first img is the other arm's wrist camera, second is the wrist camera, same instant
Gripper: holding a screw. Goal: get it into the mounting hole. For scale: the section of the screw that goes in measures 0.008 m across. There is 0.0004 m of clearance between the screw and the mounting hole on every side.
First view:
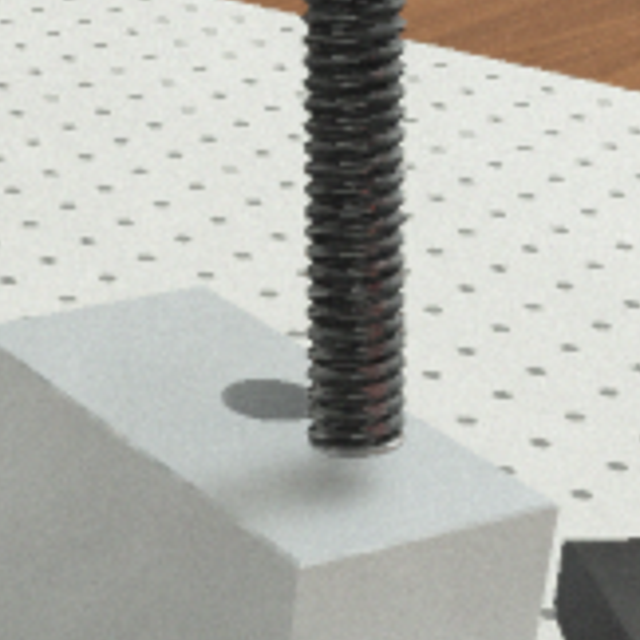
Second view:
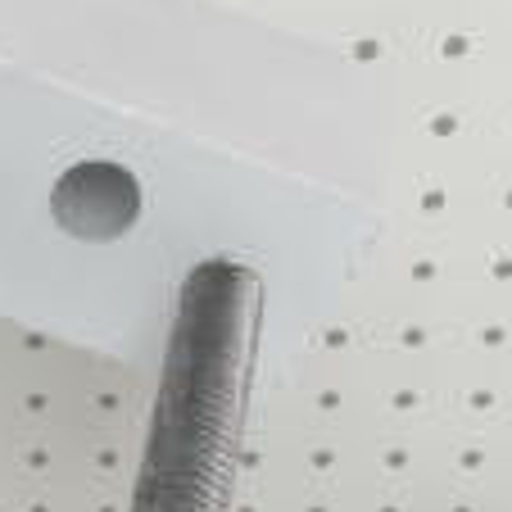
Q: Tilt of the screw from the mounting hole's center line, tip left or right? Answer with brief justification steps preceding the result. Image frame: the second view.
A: Tip at [224, 290]
30 mm back along its center line: [187, 470]
If it were straight, that would be at [242, 476]
The difference has a component of 54.2 px left
At about 12.41 px/mm, that's 54.2 / 12.41 = 4.4 mm
Its rear end leans asin(4.4 / 30) = 8° that way, so its tip points right
Answer: right
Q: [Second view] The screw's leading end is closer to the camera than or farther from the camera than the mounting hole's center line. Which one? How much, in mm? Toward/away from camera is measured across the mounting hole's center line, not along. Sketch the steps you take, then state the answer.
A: The second view: tip at [224, 290], mounting hole at [95, 201]
The first view: tip at [356, 442], mounting hole at [271, 399]
Let g be the gap along the axis, d the offset away from the second view's camera, and s the offset to the right in the second view
s ≈ 11.8 mm
In the second view it looks 8.4 mm out along the axis: 0.46 g + 0.88 d - 0.07 s = 8.4
In the first view it looks -2.8 mm out along the axis: 0.91 g - 0.37 d - 0.17 s = -2.8
Solving: g = 2.8 mm, d = 9.0 mm
Answer: 9.0 mm farther
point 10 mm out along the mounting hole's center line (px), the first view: [283, 290]
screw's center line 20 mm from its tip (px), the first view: [354, 200]
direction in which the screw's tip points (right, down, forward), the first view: [0.09, 0.91, 0.40]
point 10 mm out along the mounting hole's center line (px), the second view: [94, 253]
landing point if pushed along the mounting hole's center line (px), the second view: [222, 275]
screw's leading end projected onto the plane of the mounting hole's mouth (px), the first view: [352, 473]
